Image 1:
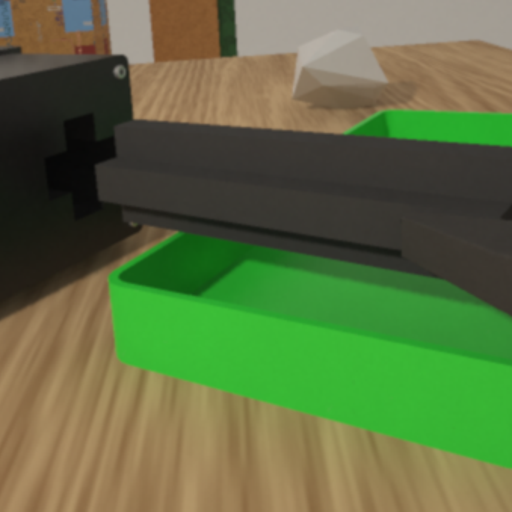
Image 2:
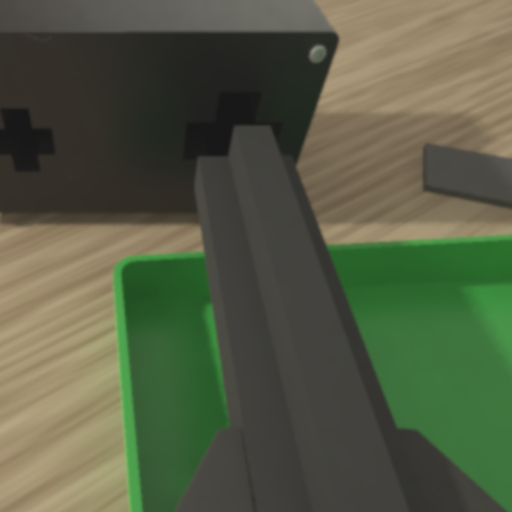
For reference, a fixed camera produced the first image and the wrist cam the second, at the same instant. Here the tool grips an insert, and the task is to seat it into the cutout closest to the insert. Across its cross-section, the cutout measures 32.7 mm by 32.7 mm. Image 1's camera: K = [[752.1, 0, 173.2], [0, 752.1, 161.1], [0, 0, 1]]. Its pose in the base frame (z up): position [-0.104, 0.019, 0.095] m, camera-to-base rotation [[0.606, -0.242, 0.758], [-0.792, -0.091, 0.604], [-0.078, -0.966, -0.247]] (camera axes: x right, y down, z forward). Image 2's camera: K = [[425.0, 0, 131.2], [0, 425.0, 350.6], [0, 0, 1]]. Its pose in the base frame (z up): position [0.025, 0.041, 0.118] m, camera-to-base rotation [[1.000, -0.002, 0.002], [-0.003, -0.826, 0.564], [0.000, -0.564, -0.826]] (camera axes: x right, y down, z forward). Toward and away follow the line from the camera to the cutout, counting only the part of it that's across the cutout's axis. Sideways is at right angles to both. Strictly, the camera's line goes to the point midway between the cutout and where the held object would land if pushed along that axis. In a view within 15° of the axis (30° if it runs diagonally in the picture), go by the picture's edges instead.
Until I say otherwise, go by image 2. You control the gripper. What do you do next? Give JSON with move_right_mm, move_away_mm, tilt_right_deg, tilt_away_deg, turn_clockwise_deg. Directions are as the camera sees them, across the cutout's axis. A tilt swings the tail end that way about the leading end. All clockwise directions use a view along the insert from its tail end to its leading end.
{"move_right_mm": -1.0, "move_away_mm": 0.1, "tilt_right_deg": 0, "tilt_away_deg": 0, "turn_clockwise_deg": 0}
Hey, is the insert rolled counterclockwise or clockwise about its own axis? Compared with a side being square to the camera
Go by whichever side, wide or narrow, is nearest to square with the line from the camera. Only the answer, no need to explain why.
clockwise
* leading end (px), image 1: (130, 170)
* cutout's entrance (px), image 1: (84, 166)
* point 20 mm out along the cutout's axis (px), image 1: (131, 172)
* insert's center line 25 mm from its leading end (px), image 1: (196, 178)
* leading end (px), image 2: (241, 171)
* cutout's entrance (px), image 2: (231, 141)
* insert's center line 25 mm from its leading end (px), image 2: (254, 221)
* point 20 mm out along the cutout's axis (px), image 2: (239, 175)
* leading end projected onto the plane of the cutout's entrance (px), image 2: (233, 140)
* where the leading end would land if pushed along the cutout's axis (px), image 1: (85, 164)
